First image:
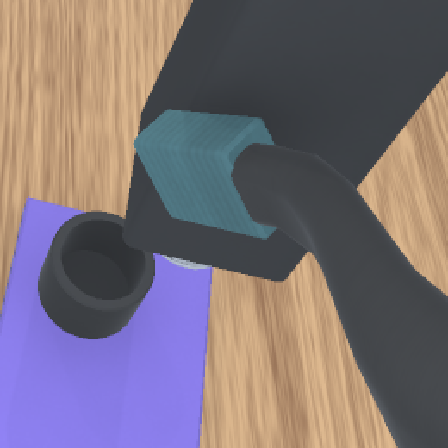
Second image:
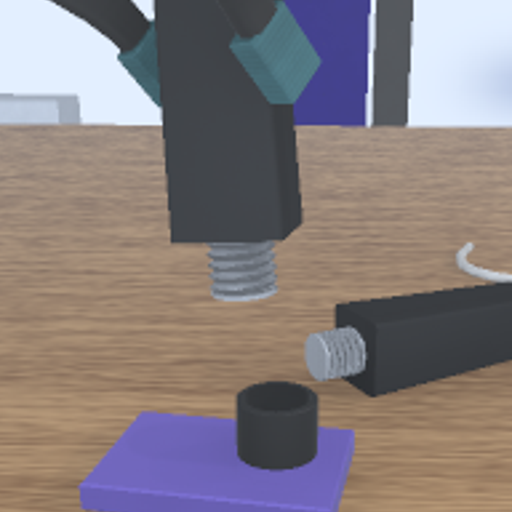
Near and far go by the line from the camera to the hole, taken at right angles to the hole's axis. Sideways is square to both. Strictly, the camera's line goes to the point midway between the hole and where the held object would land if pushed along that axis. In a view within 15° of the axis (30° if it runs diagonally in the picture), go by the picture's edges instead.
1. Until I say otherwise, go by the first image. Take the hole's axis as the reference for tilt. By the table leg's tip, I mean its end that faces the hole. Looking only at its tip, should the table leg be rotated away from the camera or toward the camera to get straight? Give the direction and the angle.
Toward the camera, 4.7°

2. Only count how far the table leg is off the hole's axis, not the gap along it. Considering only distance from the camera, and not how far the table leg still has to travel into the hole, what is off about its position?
It is too close to the camera

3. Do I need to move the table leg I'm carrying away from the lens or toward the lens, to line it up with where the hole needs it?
I need to move it away from the lens.

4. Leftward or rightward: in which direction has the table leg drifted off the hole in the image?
Rightward

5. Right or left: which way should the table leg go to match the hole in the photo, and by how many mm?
Left, 10 mm

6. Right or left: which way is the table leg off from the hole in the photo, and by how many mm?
Right, 10 mm
